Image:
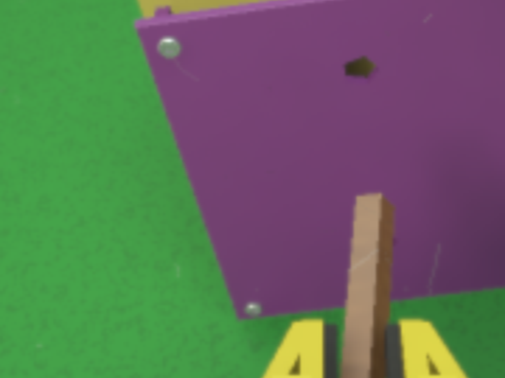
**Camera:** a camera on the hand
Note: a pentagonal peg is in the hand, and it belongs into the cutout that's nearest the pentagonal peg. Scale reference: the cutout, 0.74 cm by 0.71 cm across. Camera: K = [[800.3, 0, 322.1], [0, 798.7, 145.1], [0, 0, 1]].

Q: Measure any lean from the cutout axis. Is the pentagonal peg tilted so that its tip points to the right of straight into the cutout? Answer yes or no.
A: yes

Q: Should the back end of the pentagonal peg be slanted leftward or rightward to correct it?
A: It should be slanted rightward.

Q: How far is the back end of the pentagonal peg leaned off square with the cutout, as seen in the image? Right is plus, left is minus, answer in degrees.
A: -10°

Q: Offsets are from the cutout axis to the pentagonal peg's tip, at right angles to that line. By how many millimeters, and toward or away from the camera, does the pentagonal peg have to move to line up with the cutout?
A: 2.6 mm away from the camera.

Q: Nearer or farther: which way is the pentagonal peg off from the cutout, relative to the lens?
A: Nearer

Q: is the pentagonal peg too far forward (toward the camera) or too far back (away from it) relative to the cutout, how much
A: too far forward, 2.6 mm

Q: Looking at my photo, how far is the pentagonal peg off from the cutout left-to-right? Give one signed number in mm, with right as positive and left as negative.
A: -1.0 mm

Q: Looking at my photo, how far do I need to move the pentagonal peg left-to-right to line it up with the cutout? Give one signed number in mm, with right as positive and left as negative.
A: +1.0 mm

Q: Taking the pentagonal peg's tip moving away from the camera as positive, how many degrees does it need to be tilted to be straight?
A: 8°
